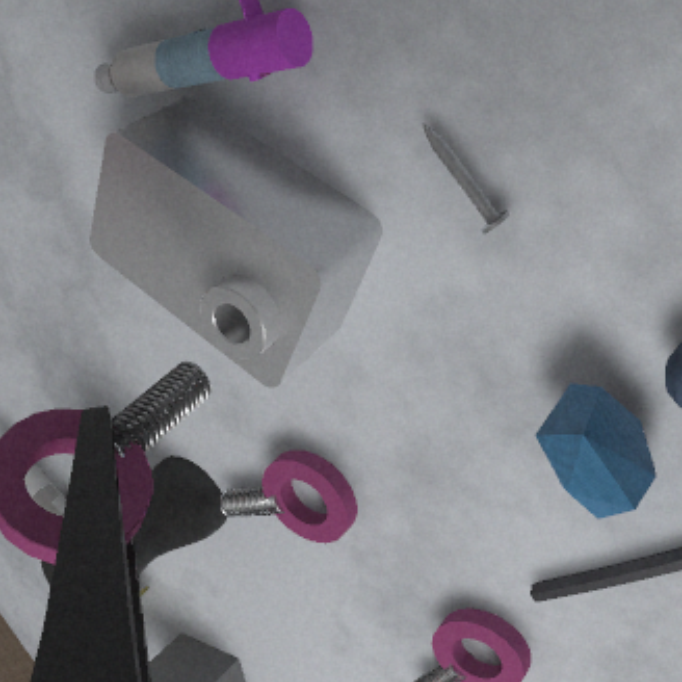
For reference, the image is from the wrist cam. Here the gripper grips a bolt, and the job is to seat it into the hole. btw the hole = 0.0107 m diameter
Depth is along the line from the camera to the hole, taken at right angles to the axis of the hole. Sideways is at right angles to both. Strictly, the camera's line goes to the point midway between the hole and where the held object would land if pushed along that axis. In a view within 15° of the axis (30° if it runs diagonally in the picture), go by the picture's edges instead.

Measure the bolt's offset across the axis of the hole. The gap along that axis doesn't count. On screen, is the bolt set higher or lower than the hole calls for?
lower
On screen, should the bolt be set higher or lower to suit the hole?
higher
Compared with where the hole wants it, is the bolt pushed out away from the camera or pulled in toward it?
Pulled in
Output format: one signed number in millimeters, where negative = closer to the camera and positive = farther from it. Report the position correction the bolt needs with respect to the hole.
6
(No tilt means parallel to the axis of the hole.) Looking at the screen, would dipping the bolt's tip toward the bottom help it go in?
Yes
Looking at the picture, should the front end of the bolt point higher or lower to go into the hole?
lower
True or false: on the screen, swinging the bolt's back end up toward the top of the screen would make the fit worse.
False
